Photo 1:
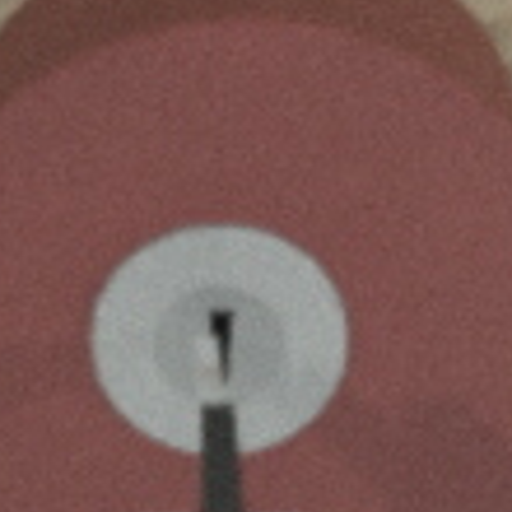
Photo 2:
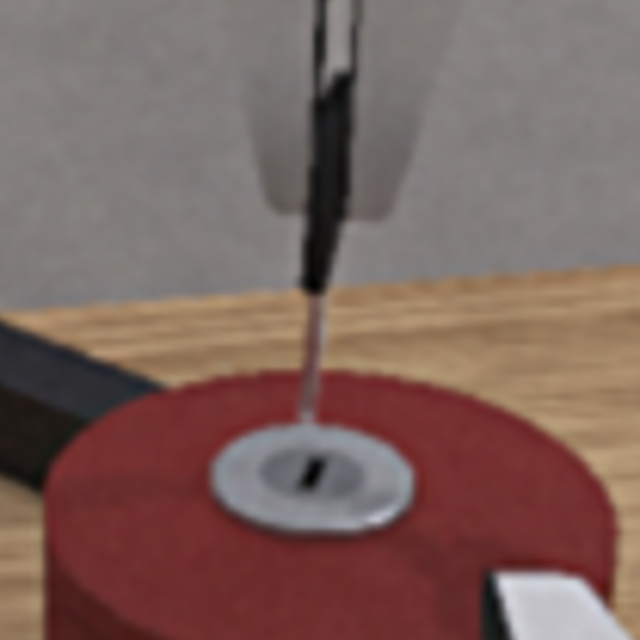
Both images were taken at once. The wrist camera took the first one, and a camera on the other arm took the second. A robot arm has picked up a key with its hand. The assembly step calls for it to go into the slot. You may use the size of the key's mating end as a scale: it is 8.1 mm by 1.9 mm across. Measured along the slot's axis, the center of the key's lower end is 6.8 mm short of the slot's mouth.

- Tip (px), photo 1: (206, 348)
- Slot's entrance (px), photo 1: (219, 346)
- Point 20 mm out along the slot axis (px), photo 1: (219, 442)
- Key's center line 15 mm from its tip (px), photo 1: (212, 433)
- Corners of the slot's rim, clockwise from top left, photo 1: (210, 308), (234, 310), (228, 383), (204, 382)
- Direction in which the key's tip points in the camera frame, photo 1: [-0.04, -0.52, 0.86]
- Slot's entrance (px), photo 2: (312, 474)
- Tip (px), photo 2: (308, 416)
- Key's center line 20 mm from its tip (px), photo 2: (319, 288)
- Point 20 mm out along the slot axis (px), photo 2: (319, 340)
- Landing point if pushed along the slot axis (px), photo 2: (306, 460)
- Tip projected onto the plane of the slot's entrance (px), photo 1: (207, 318)
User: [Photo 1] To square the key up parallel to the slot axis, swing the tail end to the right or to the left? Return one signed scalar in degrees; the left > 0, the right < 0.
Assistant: 2.5
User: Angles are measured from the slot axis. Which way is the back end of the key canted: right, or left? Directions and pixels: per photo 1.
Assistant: It's canted right.
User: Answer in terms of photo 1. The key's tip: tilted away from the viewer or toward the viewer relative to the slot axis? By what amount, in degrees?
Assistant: 4.9° toward
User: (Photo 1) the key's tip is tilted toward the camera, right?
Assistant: yes
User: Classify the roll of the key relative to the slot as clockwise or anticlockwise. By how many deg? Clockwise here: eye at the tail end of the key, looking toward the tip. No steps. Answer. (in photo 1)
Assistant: 4.2° anticlockwise
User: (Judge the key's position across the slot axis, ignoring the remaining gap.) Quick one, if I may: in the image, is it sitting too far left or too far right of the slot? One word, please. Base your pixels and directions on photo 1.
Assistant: left
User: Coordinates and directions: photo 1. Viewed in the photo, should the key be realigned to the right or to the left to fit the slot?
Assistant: Right
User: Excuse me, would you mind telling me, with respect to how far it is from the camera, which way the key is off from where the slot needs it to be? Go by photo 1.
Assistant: Too near the camera
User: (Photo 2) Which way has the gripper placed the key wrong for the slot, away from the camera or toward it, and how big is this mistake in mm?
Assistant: Away from the camera, 3.4 mm.
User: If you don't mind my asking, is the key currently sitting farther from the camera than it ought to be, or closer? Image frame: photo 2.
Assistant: farther
